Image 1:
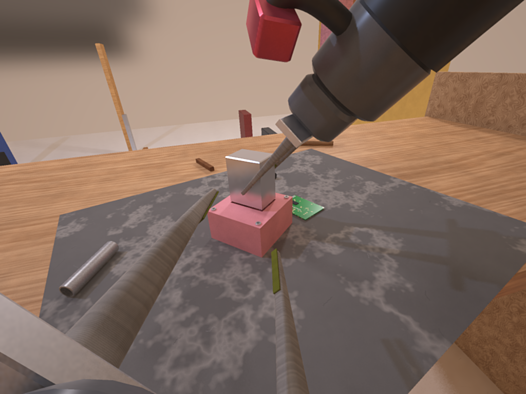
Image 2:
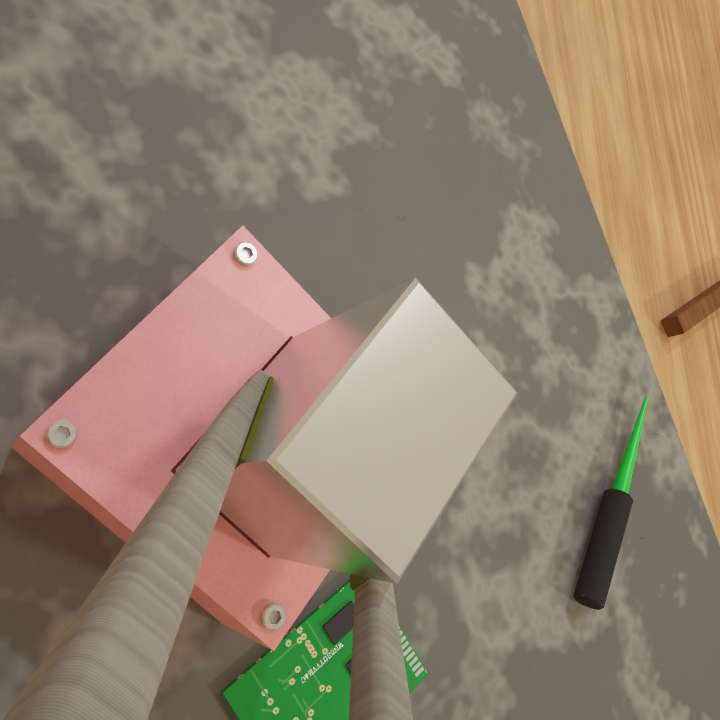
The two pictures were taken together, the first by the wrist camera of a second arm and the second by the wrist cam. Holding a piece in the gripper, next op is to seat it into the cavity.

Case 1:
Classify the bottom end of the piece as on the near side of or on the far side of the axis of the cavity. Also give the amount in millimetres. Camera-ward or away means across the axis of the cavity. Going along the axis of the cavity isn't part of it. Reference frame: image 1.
Near side, 0.1 mm
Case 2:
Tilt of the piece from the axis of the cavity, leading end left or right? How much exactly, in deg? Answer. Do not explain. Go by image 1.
0.0 deg
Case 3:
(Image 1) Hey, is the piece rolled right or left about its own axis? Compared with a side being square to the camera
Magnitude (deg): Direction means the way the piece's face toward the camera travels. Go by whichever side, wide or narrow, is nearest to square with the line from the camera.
Left, 35.8 deg
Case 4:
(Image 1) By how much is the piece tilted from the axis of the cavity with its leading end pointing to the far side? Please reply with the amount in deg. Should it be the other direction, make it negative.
0.0
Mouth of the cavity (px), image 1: (253,200)
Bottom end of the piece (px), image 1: (253,200)
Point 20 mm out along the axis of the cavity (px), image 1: (252,185)
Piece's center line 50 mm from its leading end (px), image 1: (250,160)
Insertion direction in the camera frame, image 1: [0.05, 0.88, 0.48]
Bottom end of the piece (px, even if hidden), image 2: (281,442)
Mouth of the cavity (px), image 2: (280,442)
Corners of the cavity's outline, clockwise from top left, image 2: (291,335), (372,419), (268,558), (170,470)
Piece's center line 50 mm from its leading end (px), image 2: (390,425)
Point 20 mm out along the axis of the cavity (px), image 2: (315,437)
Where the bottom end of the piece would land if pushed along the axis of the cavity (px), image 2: (280,442)
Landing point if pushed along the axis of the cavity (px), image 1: (253,200)
